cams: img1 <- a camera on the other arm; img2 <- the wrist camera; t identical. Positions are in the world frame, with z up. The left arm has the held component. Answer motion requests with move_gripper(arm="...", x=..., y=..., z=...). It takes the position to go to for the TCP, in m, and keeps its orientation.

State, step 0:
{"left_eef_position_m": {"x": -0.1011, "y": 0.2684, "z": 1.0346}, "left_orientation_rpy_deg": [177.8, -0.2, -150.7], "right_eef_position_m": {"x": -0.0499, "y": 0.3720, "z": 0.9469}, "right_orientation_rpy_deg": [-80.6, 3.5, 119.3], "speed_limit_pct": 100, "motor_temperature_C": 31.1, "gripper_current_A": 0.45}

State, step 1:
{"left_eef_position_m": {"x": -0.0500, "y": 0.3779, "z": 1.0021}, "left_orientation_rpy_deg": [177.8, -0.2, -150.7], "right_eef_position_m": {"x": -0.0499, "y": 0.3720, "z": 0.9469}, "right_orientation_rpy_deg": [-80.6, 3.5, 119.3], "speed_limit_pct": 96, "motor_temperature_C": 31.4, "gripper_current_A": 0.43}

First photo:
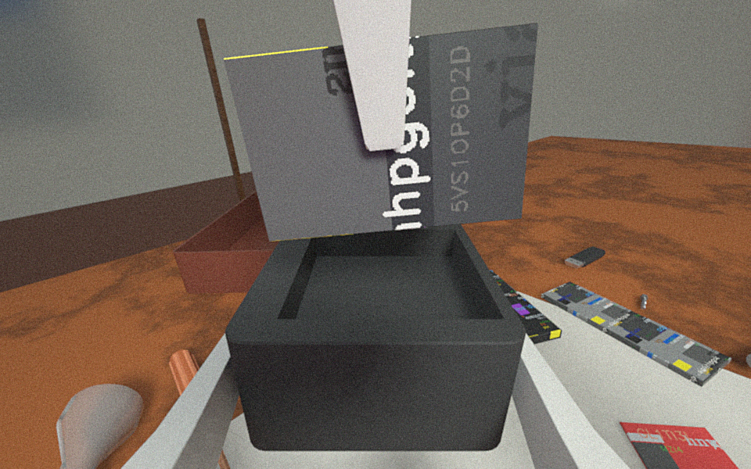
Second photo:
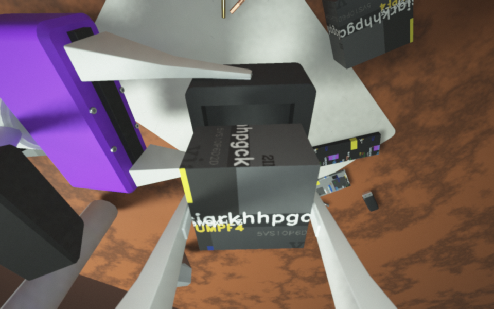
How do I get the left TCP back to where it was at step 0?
move_gripper(arm="left", x=-0.1011, y=0.2684, z=1.0346)
